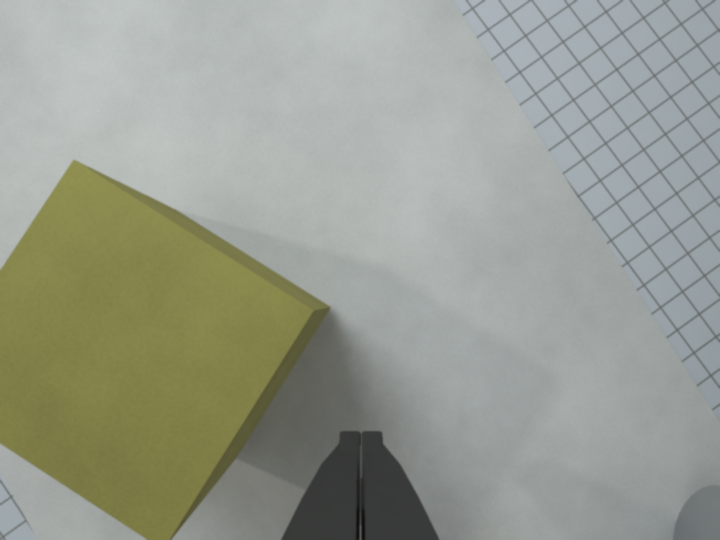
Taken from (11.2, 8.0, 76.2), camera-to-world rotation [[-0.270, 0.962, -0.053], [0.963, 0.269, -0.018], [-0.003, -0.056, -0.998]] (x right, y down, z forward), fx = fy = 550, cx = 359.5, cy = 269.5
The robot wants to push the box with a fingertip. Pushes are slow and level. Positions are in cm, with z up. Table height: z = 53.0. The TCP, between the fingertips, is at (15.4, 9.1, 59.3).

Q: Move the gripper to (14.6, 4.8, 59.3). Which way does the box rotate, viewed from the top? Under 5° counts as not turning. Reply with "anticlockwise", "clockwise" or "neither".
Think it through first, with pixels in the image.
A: The push goes from (361, 445) to (230, 381).
In the image, it goes mostly left.
The center of mass is at (171, 339). Projected to the push's height, it's at (147, 344).
The push's line passes through the center of mass.
Pushing left, through the center of mass, slides it with almost no turn.
Answer: neither

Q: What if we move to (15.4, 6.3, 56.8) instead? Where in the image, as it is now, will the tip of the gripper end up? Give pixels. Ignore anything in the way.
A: (284, 405)

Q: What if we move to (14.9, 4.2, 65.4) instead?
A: (122, 432)

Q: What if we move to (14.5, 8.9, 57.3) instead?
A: (360, 402)

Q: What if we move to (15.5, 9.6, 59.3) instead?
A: (374, 454)
